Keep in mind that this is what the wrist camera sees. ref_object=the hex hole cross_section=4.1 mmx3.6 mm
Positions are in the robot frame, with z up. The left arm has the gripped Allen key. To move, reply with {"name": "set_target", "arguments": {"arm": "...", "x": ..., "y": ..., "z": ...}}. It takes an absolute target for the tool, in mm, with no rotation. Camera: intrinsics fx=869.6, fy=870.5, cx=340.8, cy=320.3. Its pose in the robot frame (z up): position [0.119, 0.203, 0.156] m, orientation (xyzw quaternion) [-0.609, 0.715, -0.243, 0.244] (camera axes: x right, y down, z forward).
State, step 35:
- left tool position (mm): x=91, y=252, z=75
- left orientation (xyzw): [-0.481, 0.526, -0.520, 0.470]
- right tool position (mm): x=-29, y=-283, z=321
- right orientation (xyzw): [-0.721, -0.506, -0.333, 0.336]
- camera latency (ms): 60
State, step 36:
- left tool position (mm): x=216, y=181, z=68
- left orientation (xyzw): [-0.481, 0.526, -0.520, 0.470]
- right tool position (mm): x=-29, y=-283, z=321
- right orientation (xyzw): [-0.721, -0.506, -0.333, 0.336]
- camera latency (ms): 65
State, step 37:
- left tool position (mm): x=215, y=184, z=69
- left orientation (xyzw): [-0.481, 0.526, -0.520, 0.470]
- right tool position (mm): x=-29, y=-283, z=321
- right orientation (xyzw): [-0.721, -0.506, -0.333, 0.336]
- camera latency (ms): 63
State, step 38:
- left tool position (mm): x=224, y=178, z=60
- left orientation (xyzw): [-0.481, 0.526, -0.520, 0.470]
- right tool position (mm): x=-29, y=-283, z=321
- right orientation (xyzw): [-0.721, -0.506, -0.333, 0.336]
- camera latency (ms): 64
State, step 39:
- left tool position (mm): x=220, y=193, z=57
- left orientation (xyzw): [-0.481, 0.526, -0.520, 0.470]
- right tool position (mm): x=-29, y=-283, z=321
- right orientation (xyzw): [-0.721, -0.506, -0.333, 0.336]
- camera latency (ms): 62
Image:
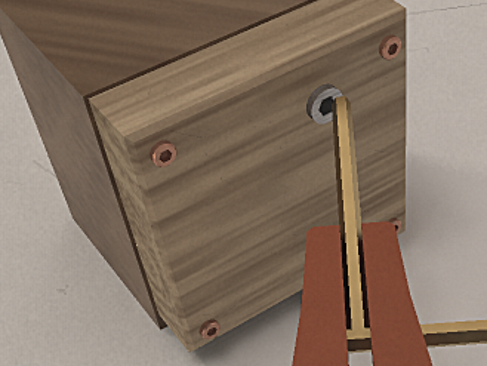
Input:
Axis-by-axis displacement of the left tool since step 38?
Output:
x=-4, y=15, z=-3
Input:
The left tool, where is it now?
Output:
x=220, y=193, z=57
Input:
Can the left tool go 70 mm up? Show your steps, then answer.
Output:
Now at x=220, y=193, z=57
Move by x=0, y=0, z=70
x: 220 + 0 = 220
y: 193 + 0 = 193
z: 57 + 70 = 127
=> {"name": "set_target", "arguments": {"arm": "left", "x": 220, "y": 193, "z": 127}}
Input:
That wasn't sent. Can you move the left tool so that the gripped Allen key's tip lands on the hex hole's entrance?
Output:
{"name": "set_target", "arguments": {"arm": "left", "x": 222, "y": 195, "z": 55}}
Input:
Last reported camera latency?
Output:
62 ms
